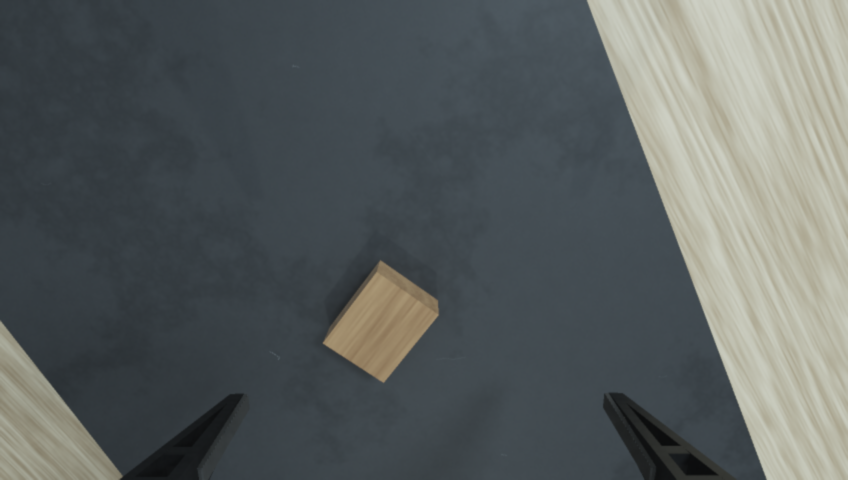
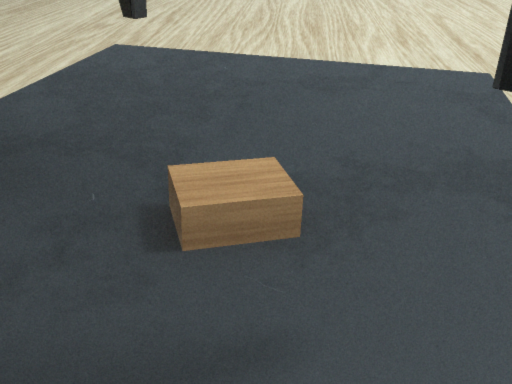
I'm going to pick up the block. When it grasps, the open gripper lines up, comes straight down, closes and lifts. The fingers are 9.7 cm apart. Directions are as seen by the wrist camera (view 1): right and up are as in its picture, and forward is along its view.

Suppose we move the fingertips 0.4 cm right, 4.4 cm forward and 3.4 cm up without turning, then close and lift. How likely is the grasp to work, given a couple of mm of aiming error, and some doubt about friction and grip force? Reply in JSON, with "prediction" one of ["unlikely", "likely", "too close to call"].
{"prediction": "unlikely"}

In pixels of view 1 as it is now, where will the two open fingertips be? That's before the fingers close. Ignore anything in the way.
[303, 266] and [569, 265]

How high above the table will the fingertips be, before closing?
0.3 cm

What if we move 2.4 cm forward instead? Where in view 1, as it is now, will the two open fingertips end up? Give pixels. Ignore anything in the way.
[275, 376] and [576, 375]

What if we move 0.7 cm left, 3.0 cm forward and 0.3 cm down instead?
[259, 381] and [547, 380]
